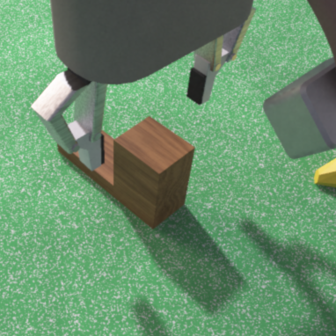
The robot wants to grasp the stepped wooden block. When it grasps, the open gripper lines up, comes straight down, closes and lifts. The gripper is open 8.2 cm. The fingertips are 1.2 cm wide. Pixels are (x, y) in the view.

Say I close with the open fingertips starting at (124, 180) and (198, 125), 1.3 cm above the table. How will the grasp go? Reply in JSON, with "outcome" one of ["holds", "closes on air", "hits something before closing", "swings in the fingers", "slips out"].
{"outcome": "hits something before closing"}
